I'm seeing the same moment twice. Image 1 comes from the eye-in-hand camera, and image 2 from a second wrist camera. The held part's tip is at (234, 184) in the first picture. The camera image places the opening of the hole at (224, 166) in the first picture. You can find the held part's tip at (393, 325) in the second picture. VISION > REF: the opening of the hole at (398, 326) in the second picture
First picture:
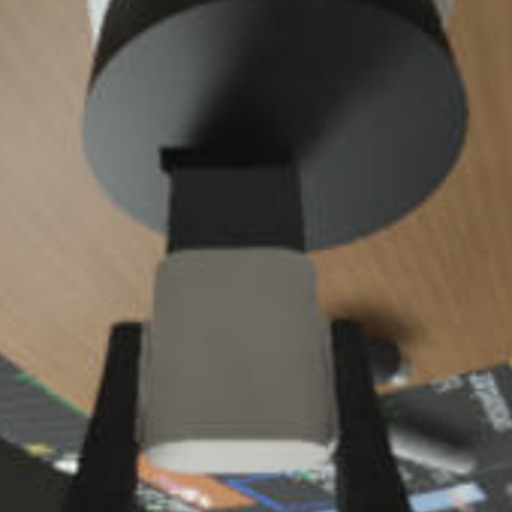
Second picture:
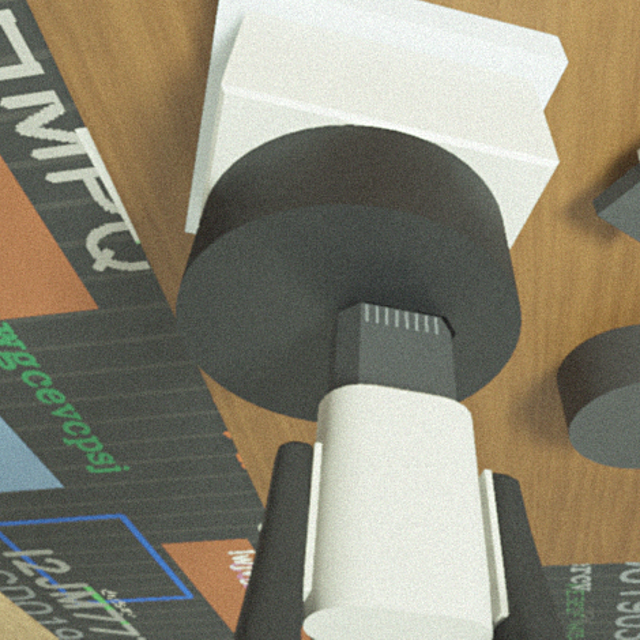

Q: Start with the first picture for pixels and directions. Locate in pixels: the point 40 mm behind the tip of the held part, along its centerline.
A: (236, 407)

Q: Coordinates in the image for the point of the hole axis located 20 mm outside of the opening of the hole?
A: (224, 266)

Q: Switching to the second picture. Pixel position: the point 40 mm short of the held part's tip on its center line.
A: (397, 567)

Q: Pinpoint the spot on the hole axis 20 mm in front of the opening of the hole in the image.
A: (400, 426)

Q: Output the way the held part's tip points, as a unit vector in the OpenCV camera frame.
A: [0.02, -0.61, 0.79]

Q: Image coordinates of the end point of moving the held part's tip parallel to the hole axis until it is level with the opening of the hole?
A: (393, 316)

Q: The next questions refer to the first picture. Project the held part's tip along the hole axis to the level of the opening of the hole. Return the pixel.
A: (234, 175)

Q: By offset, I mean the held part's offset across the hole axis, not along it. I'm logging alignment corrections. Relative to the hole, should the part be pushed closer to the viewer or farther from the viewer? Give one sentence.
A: It should be pushed closer to the viewer.

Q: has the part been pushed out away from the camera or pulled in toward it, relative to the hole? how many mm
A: pushed out away from the camera, 2 mm
